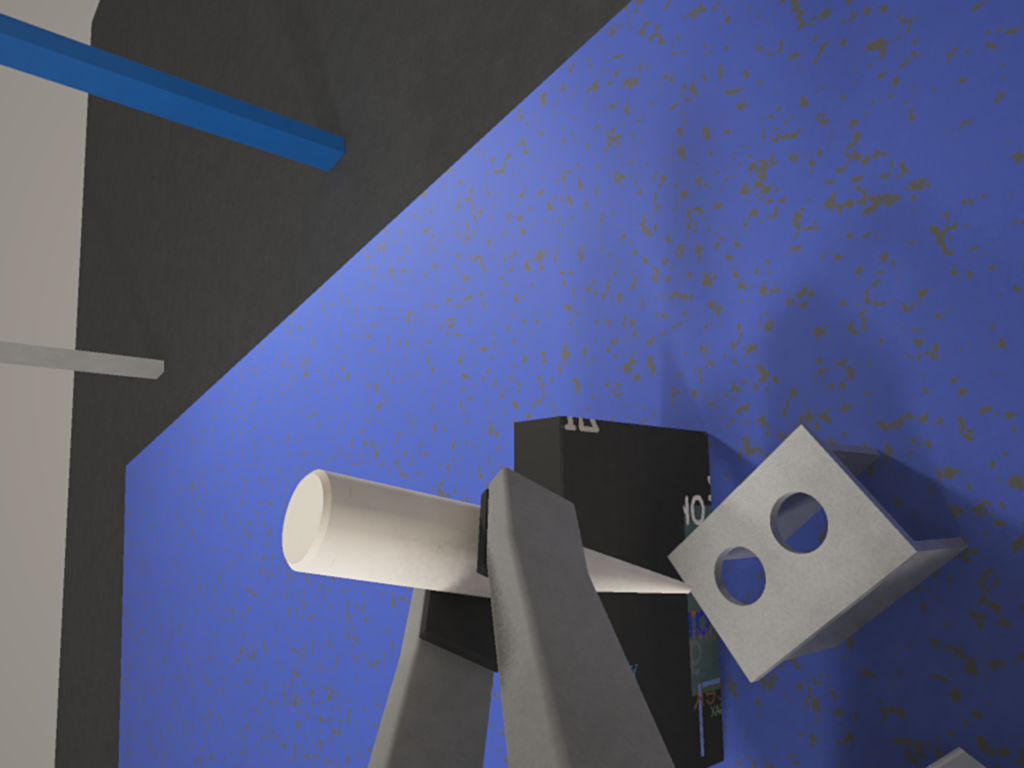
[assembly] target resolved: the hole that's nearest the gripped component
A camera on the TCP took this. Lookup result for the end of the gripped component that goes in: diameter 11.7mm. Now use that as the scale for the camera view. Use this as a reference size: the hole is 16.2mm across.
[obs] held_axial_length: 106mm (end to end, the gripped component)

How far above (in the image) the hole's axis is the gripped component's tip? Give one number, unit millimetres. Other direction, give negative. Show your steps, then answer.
Tip at x=687, y=588, hole at x=739, y=575
Gap along the axis ≈ 24.2 mm
Pushed straight in, it lands at x=738, y=581
Its miss has a component of 6.1 px toward the bottom of the picture
Scale that way ≈ 3.75 px/mm
Offset = 6.1 / 3.75 = 1.6 mm
Final answer: -1.6
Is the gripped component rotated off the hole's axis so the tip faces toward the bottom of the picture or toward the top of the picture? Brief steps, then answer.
Tip at x=687, y=588
50 mm back along its center line: x=541, y=562
If it were straight, that would be at x=548, y=606
The difference has a component of 45.1 px toward the top of the picture
At about 4.81 px/mm, that's 45.1 / 4.81 = 9.4 mm
Its rear end leans asin(9.4 / 50) = 11° that way, so its tip points toward the bottom of the picture
Final answer: down
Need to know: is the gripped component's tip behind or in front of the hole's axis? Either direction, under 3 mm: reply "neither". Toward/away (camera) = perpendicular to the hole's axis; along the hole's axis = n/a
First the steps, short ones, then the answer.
Tip at x=687, y=588, hole at x=739, y=575
Gap along the axis ≈ 24.2 mm
Pushed straight in, it lands at x=738, y=581
Its miss has a component of 1.9 px away from the viewer
Scale that way ≈ 3.13 px/mm
Offset = 1.9 / 3.13 = 0.6 mm
Final answer: neither
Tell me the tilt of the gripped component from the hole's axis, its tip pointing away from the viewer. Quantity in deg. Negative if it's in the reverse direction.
-1
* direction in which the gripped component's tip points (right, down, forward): [0.77, 0.28, 0.57]
